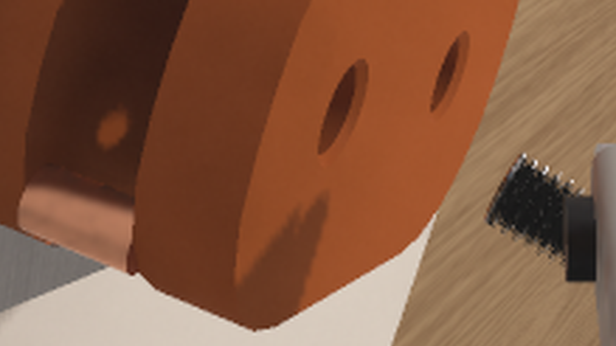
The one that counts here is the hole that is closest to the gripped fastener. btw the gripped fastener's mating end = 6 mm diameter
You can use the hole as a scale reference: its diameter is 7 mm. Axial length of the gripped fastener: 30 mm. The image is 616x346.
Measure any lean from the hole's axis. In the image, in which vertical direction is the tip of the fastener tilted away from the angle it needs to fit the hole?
Up
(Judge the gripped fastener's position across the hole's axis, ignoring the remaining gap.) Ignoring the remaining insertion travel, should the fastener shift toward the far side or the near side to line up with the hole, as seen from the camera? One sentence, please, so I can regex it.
It should shift toward the near side.
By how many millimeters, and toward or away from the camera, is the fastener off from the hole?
2.0 mm away from the camera.
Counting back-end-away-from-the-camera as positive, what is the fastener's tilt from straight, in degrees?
7 degrees
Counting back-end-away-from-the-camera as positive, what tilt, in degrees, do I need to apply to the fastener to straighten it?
-7 degrees
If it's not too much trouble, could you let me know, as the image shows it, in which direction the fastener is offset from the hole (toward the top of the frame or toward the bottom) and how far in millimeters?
Toward the bottom of the frame, 0.9 mm
